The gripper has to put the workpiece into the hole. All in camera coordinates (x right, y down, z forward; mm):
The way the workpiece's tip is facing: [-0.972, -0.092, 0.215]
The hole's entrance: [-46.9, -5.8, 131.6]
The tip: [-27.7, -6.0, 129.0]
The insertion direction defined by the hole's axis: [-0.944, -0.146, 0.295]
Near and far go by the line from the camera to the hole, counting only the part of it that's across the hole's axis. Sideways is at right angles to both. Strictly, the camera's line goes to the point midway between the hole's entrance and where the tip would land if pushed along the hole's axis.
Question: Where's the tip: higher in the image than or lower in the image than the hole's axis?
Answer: Higher
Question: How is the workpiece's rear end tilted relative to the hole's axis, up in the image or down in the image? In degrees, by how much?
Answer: Up, 3°
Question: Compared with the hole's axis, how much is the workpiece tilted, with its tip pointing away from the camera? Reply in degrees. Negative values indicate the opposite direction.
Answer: -5
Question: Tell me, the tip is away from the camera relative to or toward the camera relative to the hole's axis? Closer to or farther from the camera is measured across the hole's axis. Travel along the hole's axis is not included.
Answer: Away
